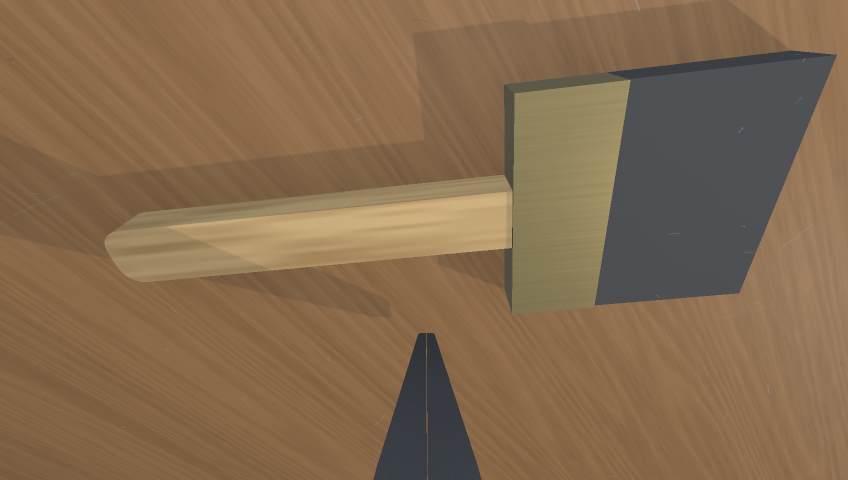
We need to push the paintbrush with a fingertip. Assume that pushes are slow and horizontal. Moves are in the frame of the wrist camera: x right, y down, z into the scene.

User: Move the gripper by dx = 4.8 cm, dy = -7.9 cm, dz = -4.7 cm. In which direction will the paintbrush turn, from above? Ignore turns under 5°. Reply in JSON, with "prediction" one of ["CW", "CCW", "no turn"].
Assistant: {"prediction": "CW"}
